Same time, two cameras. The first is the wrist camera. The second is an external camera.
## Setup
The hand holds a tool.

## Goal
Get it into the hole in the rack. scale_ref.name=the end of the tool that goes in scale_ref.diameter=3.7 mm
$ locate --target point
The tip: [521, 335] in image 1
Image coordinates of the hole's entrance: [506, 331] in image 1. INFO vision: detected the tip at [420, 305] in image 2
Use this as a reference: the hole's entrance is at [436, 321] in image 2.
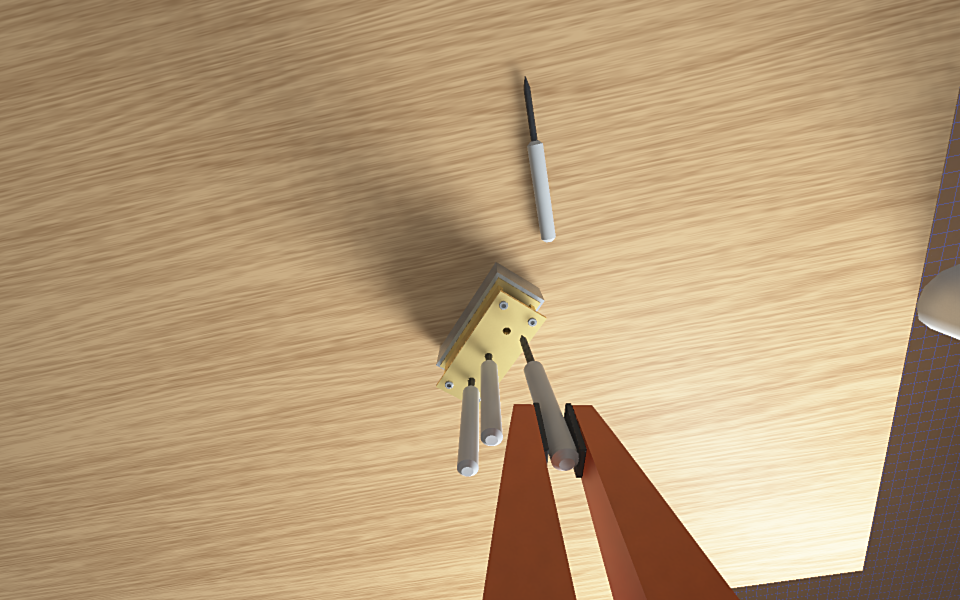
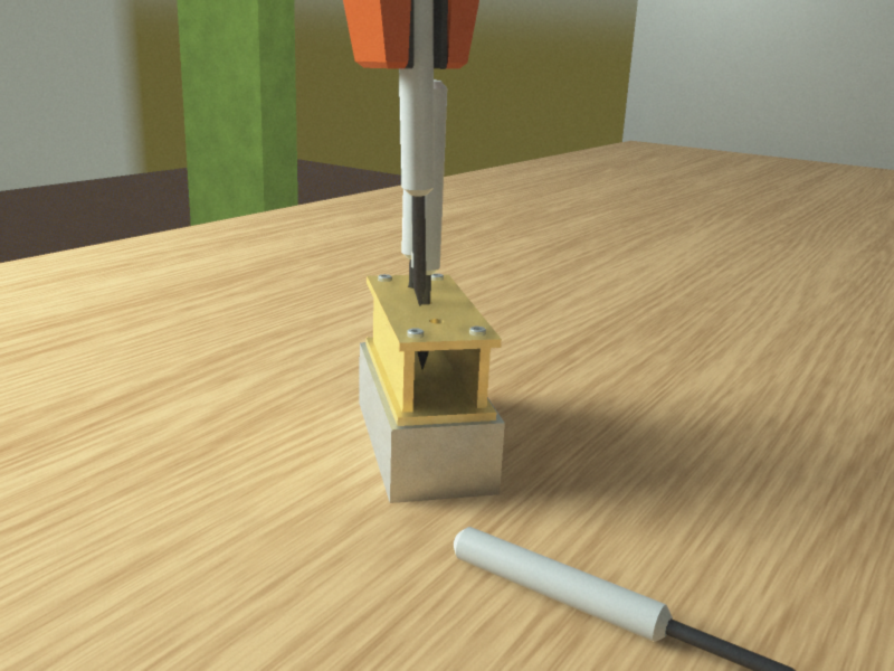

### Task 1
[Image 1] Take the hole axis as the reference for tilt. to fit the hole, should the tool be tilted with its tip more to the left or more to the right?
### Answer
right
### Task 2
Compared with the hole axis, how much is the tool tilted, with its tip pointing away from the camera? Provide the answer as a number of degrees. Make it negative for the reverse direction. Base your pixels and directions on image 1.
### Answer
-1
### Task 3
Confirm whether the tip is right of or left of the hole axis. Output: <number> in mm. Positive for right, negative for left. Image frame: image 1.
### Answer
7.3
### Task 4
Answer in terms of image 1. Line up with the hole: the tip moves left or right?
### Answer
left
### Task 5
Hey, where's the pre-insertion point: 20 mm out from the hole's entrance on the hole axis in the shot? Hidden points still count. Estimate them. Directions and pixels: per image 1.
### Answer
[509, 348]
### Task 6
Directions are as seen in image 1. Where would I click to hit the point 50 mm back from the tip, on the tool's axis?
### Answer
[540, 390]
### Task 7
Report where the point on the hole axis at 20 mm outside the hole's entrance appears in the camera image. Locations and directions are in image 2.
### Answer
[439, 255]
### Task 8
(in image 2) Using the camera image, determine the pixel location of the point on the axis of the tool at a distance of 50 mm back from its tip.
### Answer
[417, 127]
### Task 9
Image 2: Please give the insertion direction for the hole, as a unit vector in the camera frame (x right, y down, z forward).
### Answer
[-0.04, 0.94, 0.34]
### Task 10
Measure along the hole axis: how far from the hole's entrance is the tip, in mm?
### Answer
6.3 mm
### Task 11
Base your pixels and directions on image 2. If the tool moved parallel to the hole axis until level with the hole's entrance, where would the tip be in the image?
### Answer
[419, 326]
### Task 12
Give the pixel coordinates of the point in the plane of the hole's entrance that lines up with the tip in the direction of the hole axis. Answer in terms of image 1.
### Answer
[520, 330]
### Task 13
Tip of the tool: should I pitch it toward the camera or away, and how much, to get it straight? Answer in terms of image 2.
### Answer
Toward, 2°
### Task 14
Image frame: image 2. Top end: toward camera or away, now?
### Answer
toward
